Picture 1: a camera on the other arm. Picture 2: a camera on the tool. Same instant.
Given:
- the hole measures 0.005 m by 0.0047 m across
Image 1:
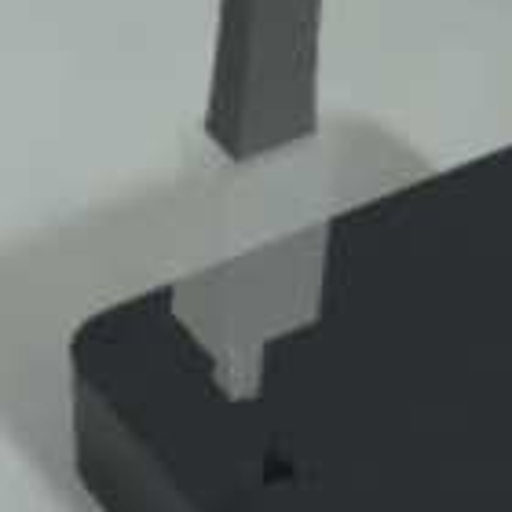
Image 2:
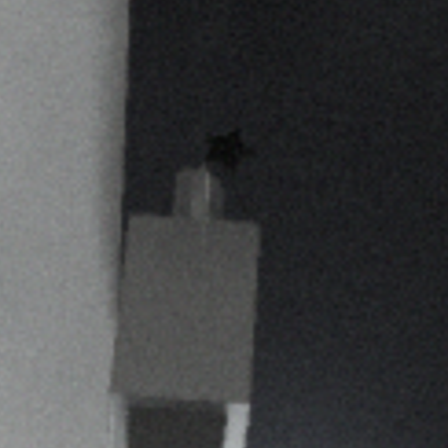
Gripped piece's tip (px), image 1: x=238, y=391
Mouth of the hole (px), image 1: x=274, y=465
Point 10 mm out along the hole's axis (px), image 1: x=281, y=375
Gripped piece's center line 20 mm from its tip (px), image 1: x=254, y=193
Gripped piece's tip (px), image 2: x=198, y=176
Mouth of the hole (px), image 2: x=226, y=150
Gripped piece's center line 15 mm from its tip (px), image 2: x=185, y=318
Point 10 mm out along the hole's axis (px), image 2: x=220, y=232
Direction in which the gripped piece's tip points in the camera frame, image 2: [0.10, -0.84, 0.53]
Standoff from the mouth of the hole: 7.1 mm
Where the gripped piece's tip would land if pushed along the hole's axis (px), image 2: x=203, y=119
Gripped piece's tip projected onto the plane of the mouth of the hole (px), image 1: x=235, y=454

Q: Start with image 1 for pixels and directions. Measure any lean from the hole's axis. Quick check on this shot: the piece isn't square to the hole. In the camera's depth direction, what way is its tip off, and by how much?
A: Away from the camera, 2°

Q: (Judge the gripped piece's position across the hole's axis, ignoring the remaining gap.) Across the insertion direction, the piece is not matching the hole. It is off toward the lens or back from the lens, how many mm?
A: Back from the lens, 1.2 mm.

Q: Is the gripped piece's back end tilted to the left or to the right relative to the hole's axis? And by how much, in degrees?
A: 2° right

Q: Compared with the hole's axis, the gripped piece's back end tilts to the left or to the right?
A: Right

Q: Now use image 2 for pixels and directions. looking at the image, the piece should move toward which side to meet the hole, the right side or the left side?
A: the right side

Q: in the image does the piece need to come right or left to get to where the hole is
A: right
